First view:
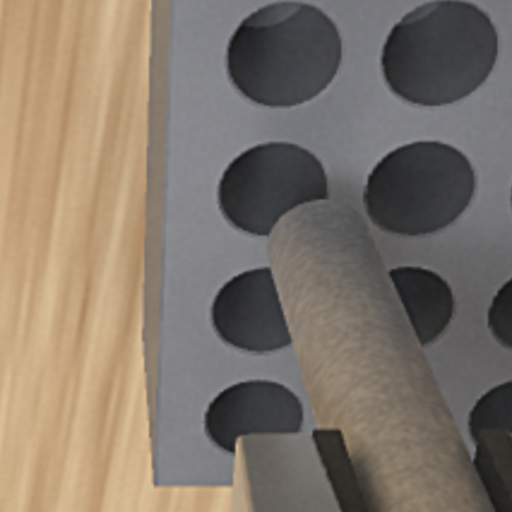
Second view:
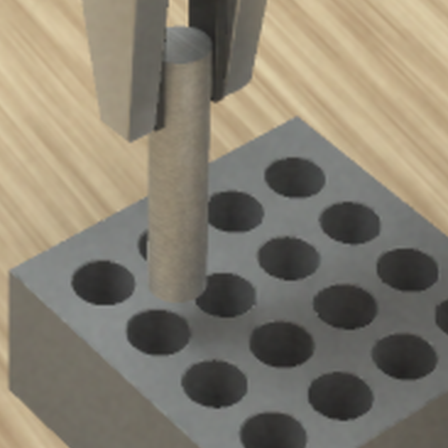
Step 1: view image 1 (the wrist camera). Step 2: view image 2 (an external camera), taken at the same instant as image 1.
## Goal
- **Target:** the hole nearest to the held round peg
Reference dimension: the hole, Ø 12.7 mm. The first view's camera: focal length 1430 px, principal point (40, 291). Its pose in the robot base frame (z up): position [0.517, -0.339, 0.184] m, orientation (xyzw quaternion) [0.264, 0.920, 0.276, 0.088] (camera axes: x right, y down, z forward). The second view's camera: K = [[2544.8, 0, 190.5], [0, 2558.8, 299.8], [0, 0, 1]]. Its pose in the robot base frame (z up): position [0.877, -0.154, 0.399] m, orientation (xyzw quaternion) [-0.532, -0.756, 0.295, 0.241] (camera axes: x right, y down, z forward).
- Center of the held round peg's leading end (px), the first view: (318, 246)
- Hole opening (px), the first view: (273, 192)
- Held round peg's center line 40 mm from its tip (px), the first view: (396, 456)
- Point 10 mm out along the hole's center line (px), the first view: (284, 236)
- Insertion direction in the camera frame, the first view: [0.02, -0.55, 0.83]
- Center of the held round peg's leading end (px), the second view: (177, 283)
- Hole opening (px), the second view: (158, 331)
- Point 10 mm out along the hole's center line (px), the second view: (160, 295)
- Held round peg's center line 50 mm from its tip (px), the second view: (179, 75)
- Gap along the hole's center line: 11.6 mm
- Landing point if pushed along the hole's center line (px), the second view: (174, 324)
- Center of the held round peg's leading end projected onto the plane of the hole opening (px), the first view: (304, 195)
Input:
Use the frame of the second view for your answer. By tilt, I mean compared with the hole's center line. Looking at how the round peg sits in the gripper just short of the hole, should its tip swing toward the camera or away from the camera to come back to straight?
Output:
Its tip should swing 3.9° away from the camera.
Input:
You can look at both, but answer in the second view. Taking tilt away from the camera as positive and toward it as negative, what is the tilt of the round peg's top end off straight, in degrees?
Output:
+3.9°
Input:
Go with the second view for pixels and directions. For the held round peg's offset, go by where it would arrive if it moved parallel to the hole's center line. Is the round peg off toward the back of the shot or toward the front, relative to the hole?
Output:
Toward the back
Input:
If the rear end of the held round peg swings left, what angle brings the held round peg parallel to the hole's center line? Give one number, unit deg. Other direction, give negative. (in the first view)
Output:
2.2
